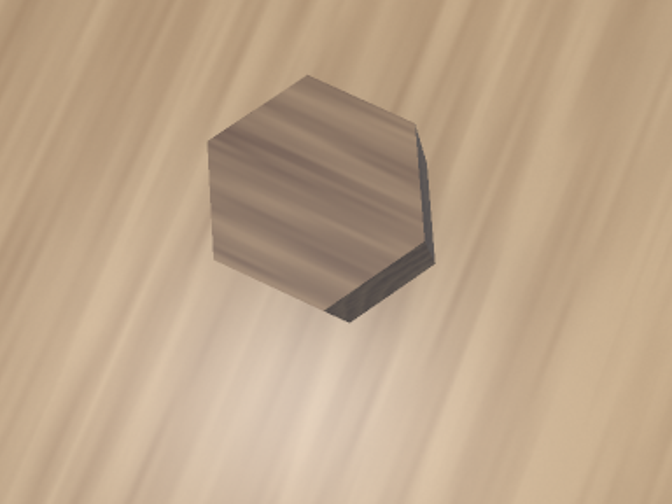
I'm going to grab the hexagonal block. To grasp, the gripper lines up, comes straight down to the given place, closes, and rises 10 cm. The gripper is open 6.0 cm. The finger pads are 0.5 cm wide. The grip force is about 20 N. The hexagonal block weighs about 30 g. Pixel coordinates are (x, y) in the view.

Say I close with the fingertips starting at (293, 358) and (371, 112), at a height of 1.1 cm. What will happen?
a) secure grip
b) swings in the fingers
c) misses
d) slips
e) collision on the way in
a
